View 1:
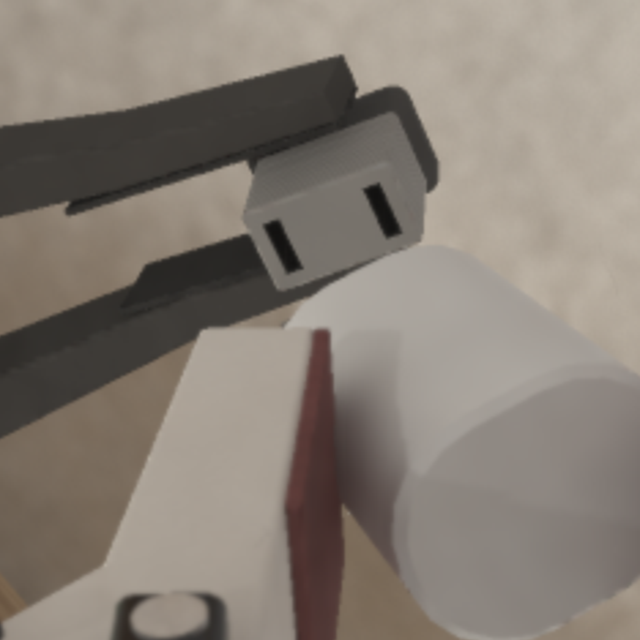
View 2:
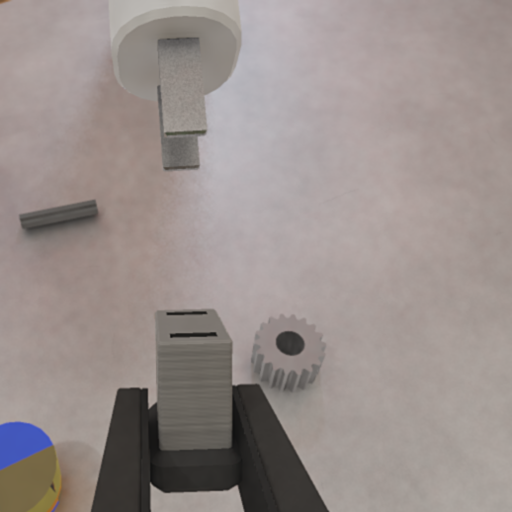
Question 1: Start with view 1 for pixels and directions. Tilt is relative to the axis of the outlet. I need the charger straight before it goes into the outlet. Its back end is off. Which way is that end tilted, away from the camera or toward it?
Toward the camera.

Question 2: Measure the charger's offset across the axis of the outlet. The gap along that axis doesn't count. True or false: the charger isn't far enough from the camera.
True

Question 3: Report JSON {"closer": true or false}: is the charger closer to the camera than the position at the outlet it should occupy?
{"closer": true}

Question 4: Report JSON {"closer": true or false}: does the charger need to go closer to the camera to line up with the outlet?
{"closer": false}

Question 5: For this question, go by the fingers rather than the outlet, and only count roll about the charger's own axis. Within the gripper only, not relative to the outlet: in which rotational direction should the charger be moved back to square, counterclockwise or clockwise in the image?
Clockwise

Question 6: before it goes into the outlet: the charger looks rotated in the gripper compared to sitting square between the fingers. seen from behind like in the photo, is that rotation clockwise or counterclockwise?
counterclockwise

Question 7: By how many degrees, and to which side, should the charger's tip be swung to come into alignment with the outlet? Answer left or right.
17 degrees, right

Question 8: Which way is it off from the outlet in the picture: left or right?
Right

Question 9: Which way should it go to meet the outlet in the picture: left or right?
Left
